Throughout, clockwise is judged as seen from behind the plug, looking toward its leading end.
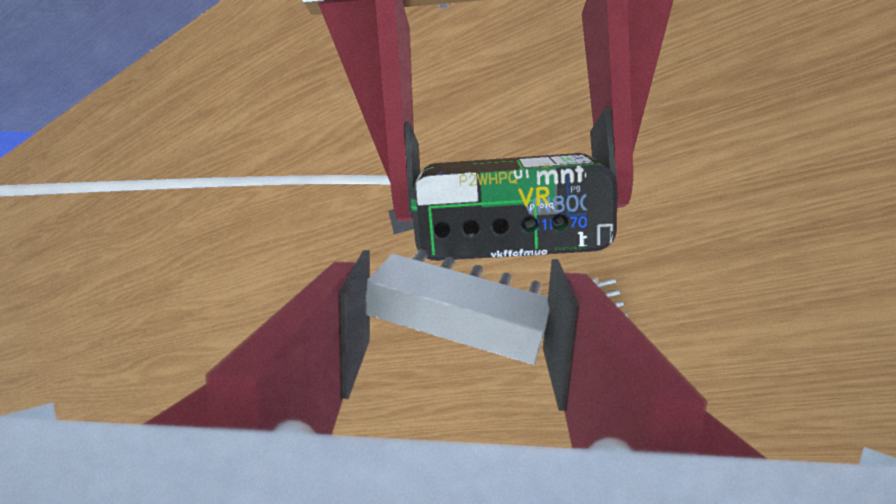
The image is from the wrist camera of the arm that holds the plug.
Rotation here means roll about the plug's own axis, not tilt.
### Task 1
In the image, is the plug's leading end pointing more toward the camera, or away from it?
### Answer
away
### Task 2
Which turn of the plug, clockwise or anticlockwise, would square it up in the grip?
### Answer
anticlockwise
